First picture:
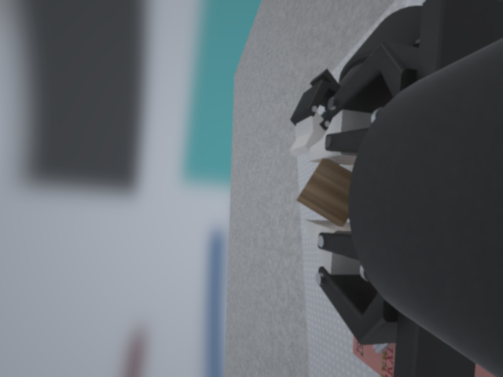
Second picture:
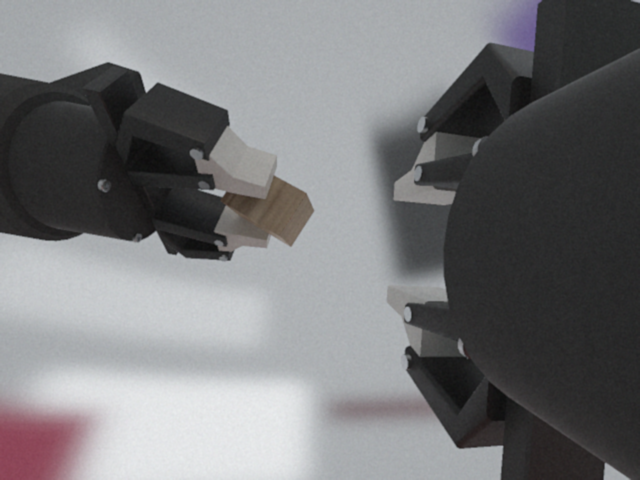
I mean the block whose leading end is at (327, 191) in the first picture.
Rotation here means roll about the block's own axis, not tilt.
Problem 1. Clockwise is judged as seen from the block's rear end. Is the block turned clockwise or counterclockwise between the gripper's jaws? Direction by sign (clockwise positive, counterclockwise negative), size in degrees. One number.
+28
